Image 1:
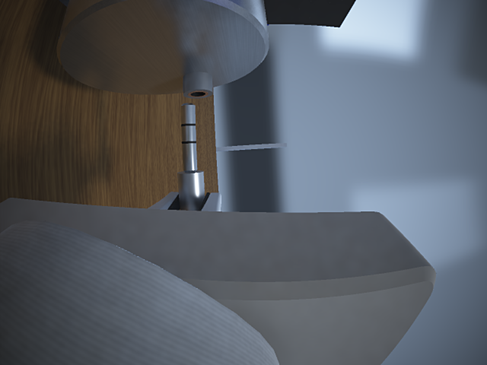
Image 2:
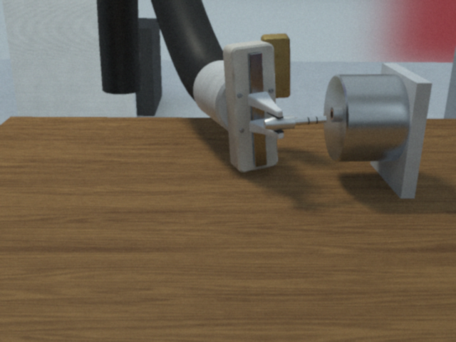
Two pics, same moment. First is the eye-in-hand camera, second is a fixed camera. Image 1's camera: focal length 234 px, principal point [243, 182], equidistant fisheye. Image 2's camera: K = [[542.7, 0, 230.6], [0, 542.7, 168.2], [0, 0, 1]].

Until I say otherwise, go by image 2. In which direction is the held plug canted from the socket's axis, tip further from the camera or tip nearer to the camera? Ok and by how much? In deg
further, 5°
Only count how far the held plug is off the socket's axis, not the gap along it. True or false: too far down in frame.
True
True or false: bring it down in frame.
False
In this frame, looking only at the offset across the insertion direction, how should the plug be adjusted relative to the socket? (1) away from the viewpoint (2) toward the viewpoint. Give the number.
2
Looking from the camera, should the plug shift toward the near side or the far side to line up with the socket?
Near side
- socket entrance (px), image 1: [198, 94]
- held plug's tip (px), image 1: [187, 103]
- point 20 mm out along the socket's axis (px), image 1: [199, 138]
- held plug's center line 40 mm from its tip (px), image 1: [191, 194]
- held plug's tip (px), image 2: [326, 119]
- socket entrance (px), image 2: [331, 114]
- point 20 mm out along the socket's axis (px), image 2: [309, 114]
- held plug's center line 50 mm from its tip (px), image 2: [271, 123]
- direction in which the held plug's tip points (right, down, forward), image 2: [0.98, -0.09, 0.16]
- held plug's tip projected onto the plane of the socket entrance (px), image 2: [331, 119]
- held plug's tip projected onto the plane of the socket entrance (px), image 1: [187, 94]
